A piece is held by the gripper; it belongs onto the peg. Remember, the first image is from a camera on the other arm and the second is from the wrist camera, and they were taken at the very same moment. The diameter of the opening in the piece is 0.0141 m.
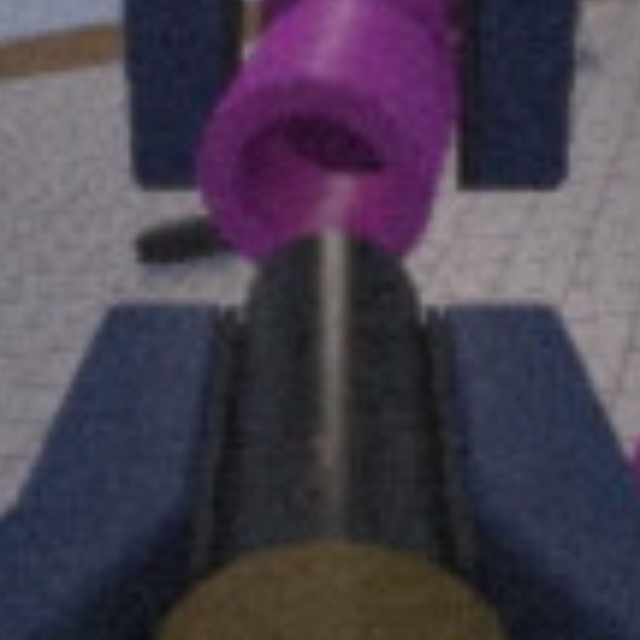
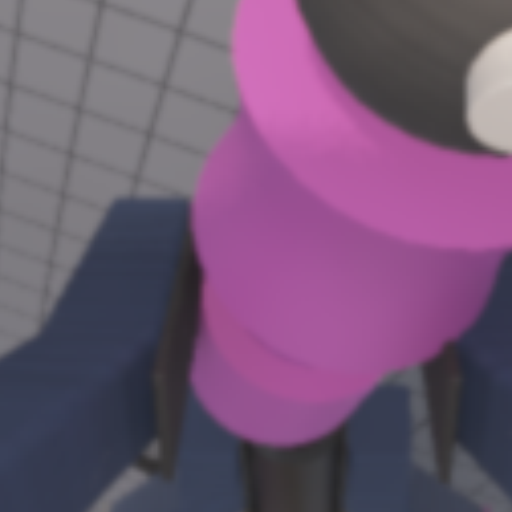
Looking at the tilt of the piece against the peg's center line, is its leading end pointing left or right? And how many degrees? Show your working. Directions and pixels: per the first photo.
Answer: Leading end at [312, 187]
30 mm back along its center line: [372, 45]
If it were straight, that would be at [316, 85]
The difference has a component of 55.8 px right
At about 9.68 px/mm, that's 55.8 / 9.68 = 5.8 mm
Its tail end leans asin(5.8 / 30) = 11° that way, so its leading end points left
Answer: 11° left
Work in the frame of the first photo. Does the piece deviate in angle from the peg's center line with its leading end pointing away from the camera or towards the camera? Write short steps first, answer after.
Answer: Leading end at [312, 187]
30 mm back along its center line: [372, 45]
If it were straight, that would be at [316, 85]
The difference has a component of 43.6 px towards the camera
At about 9.34 px/mm, that's 43.6 / 9.34 = 4.7 mm
Its tail end leans asin(4.7 / 30) = 9° that way, so its leading end points away from the camera
Answer: Away
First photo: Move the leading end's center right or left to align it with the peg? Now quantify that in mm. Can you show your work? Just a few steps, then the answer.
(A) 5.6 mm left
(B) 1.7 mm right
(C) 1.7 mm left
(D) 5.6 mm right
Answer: Leading end at [312, 187], peg at [331, 305]
Gap along the axis ≈ 19.7 mm
Pushed straight on, it lands at [309, 282]
Its miss has a component of 22.4 px left
Scale that way ≈ 13.51 px/mm
Offset = 22.4 / 13.51 = 1.7 mm
Answer: B
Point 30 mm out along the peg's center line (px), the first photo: [331, 166]
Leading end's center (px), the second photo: [277, 357]
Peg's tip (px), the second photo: [293, 414]
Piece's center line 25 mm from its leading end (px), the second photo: [324, 270]
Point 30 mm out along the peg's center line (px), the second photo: [291, 296]
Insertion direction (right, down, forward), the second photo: [-0.03, 0.55, 0.84]
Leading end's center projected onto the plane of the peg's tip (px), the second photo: [280, 427]
